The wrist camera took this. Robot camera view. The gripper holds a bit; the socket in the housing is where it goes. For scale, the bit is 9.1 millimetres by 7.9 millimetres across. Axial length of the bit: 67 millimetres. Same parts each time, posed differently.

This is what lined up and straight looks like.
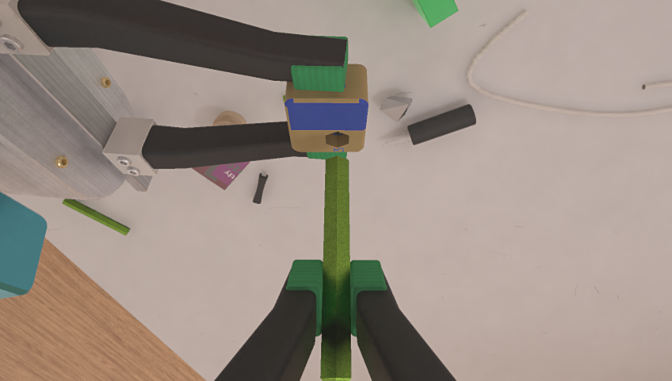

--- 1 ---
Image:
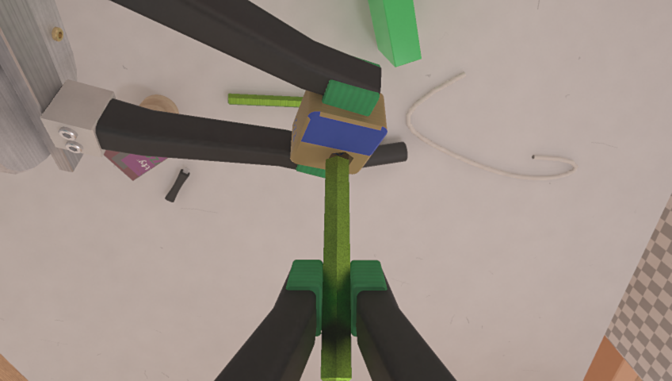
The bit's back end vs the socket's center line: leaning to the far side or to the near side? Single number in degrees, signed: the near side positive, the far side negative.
-2

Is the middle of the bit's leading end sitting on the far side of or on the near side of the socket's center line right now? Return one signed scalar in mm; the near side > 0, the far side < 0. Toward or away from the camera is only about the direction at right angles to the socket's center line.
2.7

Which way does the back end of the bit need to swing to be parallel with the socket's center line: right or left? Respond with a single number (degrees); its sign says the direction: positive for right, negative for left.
1

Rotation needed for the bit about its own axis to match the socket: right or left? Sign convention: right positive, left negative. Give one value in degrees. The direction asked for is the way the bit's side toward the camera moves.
18
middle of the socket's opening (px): [340, 159]
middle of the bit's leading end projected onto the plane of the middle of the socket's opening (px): [337, 155]
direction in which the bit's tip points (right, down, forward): [0.01, -0.88, 0.48]
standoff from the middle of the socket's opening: 3.0 mm

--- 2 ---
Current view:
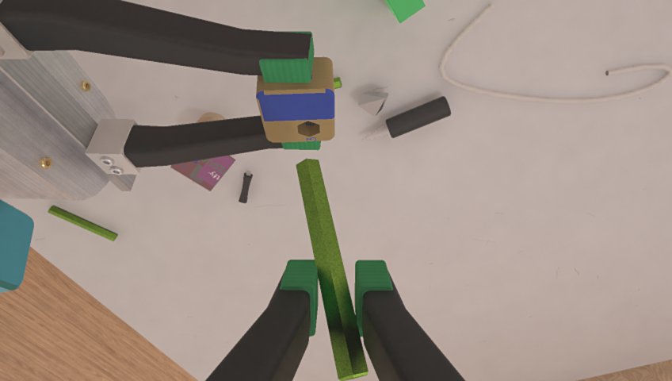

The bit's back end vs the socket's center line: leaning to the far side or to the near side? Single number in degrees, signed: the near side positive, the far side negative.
1

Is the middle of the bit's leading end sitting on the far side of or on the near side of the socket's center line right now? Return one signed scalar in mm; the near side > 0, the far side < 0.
4.5

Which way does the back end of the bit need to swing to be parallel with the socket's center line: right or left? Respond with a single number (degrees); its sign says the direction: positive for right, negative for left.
-10

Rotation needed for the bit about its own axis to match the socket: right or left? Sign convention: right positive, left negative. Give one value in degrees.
4
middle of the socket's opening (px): [308, 129]
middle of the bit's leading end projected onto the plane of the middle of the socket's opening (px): [307, 121]
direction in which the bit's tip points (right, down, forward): [-0.21, -0.85, 0.48]
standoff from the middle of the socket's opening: 18.9 mm

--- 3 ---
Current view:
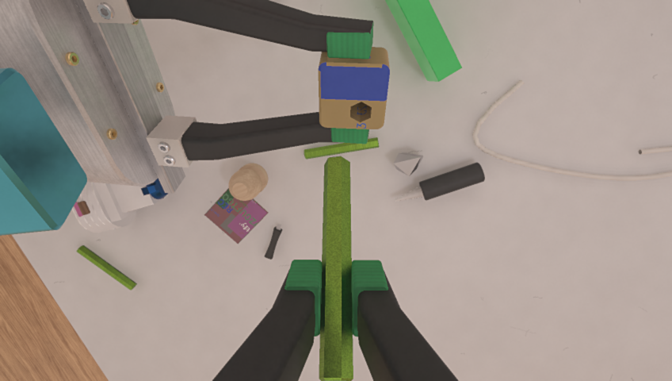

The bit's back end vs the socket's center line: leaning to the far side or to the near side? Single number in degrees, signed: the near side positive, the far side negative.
-18

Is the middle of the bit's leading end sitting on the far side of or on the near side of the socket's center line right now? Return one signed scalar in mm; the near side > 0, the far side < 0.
-1.1

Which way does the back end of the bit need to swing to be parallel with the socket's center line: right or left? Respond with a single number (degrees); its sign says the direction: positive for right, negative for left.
-3

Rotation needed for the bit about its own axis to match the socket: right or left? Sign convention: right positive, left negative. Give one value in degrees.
-18
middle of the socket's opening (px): [360, 112]
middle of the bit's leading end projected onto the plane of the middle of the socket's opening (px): [341, 113]
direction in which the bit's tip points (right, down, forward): [0.01, -0.88, 0.48]
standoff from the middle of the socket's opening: 30.8 mm

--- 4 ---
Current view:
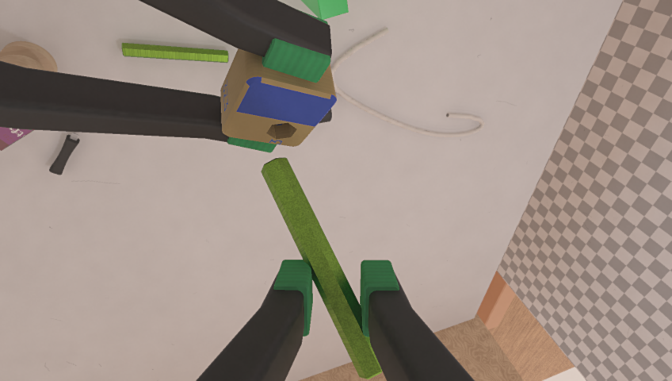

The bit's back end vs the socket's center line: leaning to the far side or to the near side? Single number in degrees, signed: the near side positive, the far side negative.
-10

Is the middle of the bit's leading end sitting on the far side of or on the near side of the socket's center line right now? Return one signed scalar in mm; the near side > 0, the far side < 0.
-3.3

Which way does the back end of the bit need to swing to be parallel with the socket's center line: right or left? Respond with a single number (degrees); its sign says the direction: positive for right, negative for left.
-19

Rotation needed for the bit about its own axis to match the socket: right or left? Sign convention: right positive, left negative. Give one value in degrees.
12
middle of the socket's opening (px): [281, 131]
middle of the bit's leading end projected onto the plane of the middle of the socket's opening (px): [270, 137]
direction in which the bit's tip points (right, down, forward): [-0.45, -0.88, 0.16]
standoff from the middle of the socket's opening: 9.2 mm

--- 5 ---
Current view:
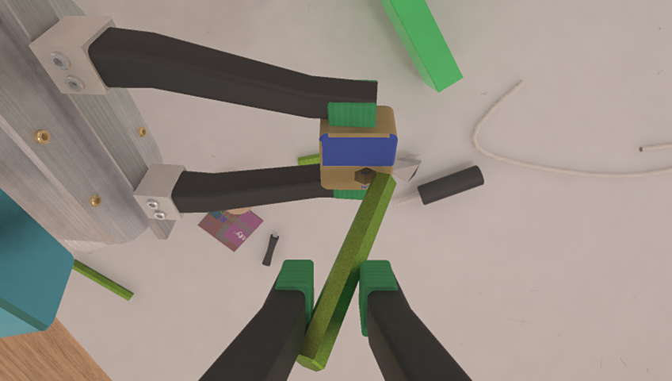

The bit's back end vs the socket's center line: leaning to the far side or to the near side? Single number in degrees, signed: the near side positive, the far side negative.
3

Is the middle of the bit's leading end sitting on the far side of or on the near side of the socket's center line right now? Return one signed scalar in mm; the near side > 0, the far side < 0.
1.9

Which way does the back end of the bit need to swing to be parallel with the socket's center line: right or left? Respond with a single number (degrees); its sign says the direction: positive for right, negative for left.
21

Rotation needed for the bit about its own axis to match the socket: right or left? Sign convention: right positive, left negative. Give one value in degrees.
-23
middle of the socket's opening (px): [365, 176]
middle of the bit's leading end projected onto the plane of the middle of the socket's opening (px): [383, 171]
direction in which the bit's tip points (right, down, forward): [0.37, -0.70, 0.61]
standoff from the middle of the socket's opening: 4.3 mm
